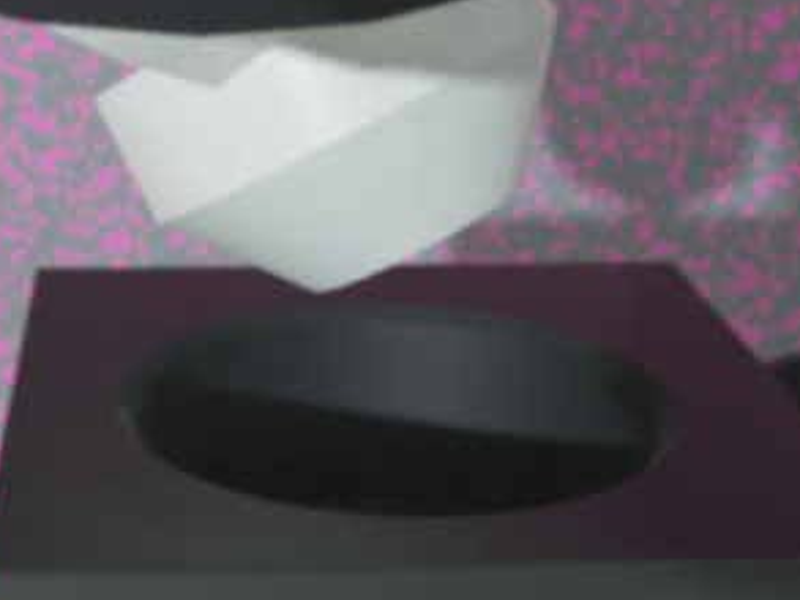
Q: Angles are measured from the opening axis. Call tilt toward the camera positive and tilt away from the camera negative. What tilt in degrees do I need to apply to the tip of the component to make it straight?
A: -9°
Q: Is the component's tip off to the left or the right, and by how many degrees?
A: The right, 29°
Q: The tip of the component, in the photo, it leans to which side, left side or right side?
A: right
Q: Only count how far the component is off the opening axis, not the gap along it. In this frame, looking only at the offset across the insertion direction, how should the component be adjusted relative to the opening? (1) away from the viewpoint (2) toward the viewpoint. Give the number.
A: 2
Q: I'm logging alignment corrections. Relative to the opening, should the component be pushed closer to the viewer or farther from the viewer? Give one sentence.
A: It should be pushed closer to the viewer.
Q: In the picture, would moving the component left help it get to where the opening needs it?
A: Yes
